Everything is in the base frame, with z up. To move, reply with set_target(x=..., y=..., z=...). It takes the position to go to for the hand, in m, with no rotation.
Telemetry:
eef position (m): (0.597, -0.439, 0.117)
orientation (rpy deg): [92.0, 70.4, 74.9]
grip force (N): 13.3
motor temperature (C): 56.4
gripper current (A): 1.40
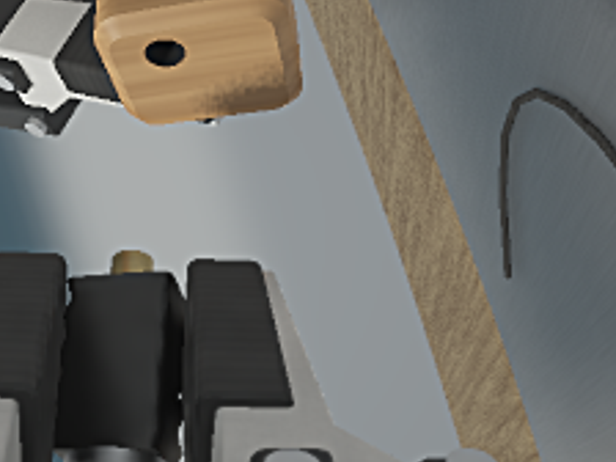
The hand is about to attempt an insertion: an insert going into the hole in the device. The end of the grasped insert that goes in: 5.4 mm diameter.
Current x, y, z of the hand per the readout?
(0.597, -0.439, 0.117)

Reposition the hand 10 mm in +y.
set_target(x=0.597, y=-0.429, z=0.117)
